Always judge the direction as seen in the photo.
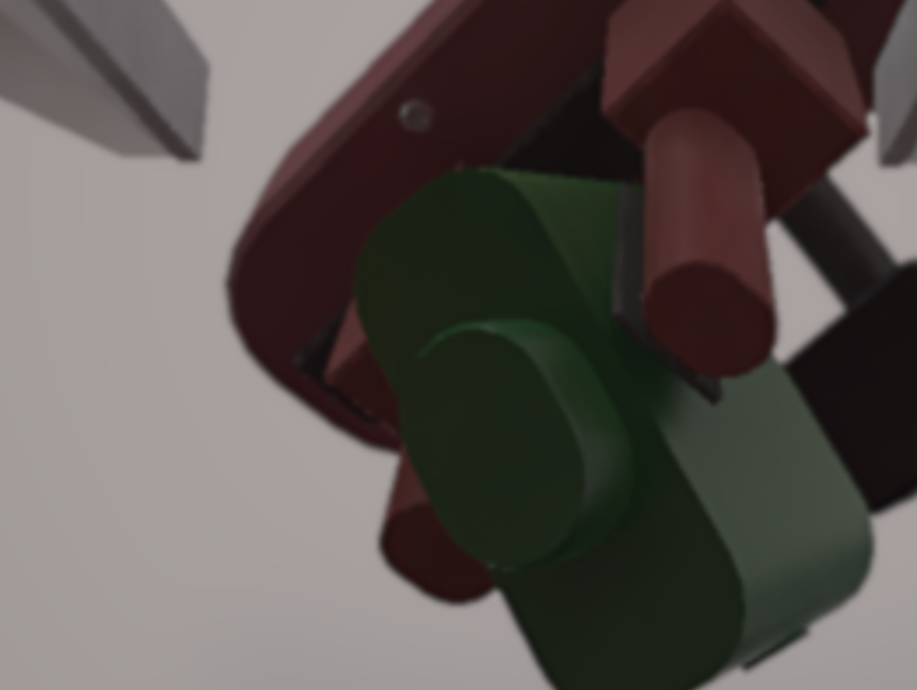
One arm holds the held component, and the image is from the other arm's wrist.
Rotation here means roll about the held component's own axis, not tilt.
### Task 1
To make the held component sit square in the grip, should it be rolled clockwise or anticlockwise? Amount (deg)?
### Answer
Anticlockwise, 6°
